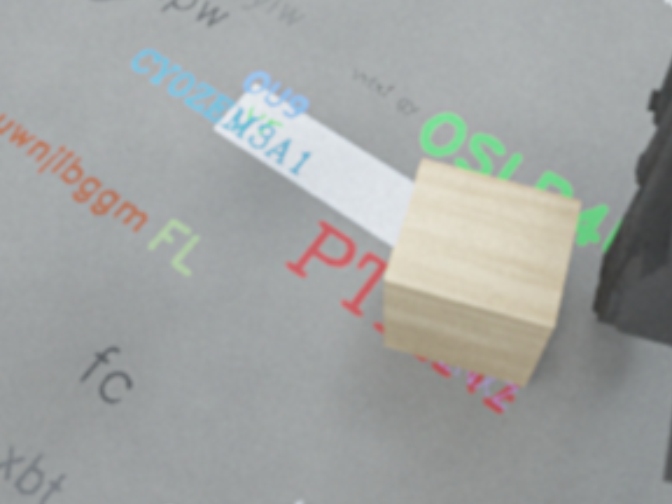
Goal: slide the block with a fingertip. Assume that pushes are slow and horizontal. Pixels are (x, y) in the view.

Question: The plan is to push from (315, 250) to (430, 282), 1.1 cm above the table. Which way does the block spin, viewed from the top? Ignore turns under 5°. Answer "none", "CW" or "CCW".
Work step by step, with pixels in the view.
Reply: In the view, it goes mostly right.
The center of mass is at (475, 278). Projected to the push's height, it's at (472, 294).
The push's line passes through the center of mass.
Pushing right, through the center of mass, slides it with almost no turn.
Answer: none
